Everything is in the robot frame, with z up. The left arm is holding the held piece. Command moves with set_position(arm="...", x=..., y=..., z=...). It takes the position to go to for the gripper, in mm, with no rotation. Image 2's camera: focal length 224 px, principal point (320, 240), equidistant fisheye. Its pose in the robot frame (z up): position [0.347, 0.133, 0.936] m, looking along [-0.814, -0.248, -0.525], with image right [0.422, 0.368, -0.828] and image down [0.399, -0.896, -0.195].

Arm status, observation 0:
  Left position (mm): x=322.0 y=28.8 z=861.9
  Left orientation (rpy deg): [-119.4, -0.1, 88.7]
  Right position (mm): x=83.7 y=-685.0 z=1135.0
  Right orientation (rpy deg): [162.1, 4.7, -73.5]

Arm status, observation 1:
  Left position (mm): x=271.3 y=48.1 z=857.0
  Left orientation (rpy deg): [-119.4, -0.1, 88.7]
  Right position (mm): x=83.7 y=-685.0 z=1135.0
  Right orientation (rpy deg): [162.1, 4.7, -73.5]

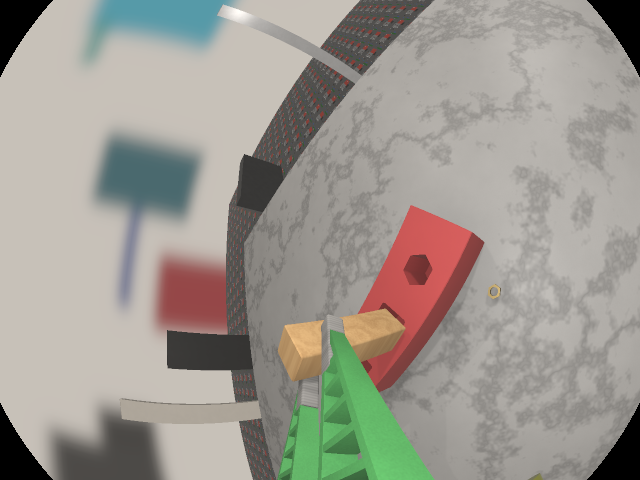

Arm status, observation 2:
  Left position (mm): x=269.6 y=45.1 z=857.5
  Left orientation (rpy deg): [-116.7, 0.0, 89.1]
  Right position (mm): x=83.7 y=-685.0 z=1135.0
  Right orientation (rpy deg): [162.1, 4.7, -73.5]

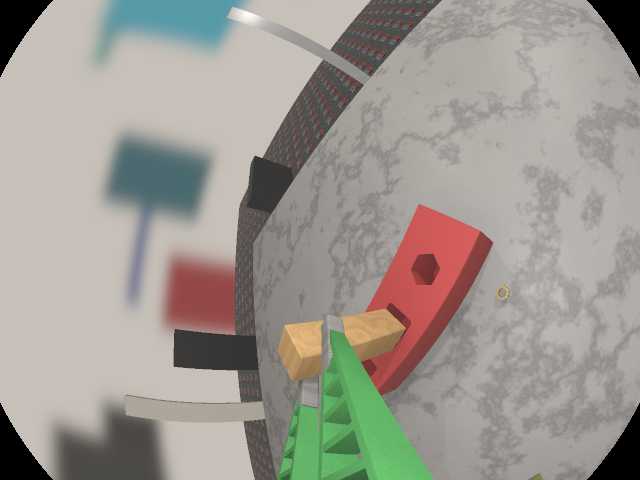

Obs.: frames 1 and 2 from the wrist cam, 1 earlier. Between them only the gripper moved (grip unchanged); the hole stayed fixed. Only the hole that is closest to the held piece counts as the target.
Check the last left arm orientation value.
[-116.7, 0.0, 89.1]
